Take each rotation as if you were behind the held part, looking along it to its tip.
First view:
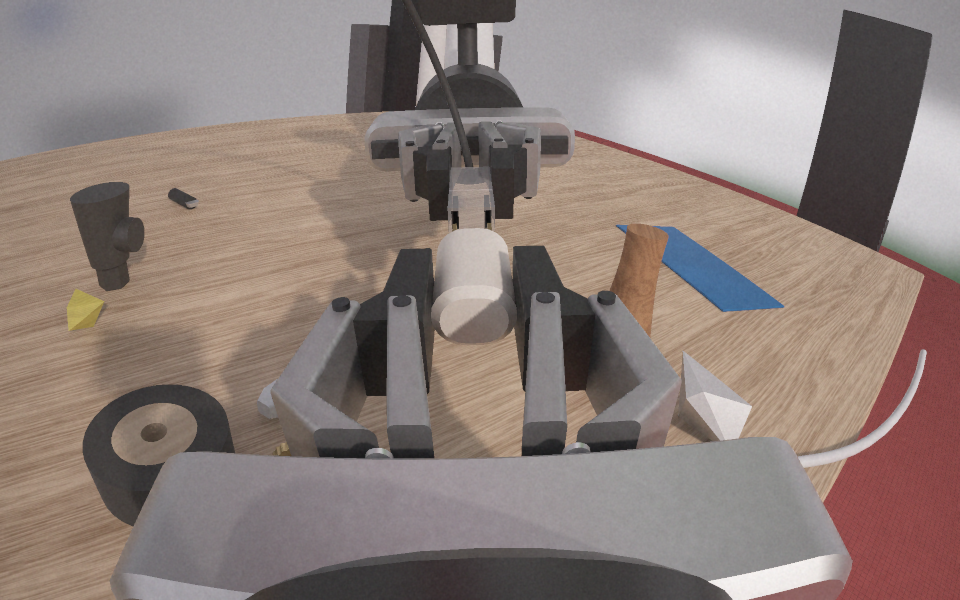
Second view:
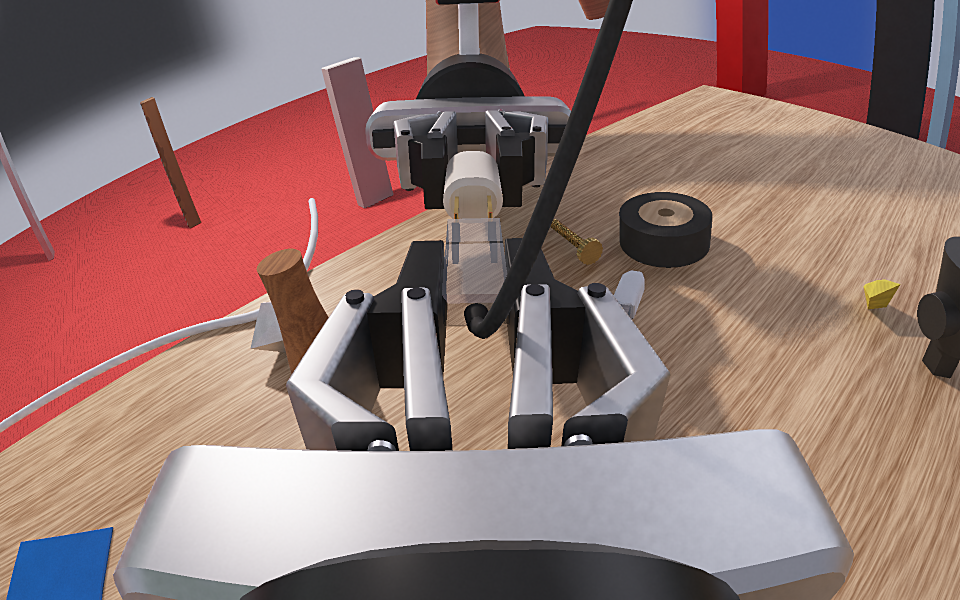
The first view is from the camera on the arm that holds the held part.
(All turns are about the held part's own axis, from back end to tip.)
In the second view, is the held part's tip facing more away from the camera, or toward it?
Toward

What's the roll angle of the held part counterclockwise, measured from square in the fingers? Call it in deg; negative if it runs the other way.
0
